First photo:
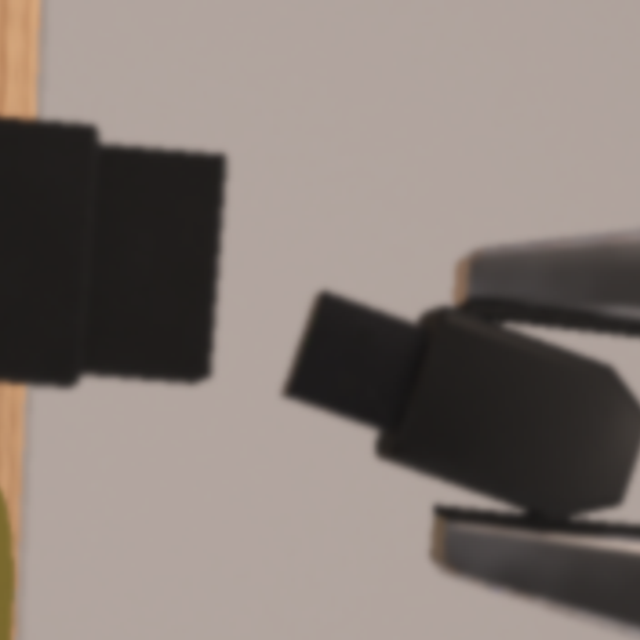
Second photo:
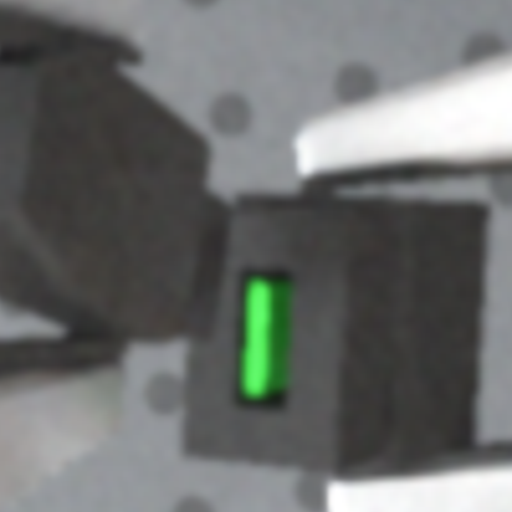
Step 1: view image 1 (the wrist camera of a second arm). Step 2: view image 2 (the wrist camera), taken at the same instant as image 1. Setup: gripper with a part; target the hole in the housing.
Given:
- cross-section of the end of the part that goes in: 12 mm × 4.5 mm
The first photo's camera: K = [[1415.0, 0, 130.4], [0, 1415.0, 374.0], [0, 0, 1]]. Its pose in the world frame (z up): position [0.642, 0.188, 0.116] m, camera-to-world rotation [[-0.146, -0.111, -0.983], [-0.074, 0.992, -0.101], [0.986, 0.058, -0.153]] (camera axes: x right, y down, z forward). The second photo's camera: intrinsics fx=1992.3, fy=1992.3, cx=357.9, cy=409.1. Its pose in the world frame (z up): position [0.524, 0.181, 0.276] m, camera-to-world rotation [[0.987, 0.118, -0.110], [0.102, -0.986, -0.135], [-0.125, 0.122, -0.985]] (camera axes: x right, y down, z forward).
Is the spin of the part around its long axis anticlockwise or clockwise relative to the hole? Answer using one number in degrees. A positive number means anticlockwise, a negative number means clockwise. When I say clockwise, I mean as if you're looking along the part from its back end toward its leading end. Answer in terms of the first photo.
0
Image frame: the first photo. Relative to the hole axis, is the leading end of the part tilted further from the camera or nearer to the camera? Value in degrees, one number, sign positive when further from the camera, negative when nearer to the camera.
1
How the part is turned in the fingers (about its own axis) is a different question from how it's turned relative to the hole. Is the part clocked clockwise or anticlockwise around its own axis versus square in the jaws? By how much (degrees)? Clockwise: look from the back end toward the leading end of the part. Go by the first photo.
0 deg
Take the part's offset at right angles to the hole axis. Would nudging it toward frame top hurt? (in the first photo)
No
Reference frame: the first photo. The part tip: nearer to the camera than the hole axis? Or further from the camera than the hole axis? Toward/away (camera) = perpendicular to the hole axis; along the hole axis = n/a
Further
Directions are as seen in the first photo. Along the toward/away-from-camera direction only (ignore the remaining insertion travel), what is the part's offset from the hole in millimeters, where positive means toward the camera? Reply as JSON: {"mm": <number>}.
{"mm": -1}
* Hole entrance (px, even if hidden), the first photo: [212, 275]
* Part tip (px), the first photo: [301, 343]
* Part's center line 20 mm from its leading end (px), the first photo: [475, 406]
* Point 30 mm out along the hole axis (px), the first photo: [491, 298]
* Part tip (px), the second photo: [200, 272]
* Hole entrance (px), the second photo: [263, 339]
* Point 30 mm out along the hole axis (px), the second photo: [116, 365]
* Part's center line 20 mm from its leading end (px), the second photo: [99, 209]
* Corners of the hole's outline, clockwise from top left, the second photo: [238, 266], [294, 270], [287, 413], [232, 408]
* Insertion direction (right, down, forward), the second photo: [0.32, -0.10, 0.94]
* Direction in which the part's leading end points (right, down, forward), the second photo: [0.30, 0.17, 0.94]
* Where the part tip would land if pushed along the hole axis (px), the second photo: [246, 268]
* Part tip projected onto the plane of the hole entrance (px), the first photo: [205, 335]
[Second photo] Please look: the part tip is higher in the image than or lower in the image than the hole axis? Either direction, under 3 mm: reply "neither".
Higher
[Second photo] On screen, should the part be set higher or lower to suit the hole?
lower
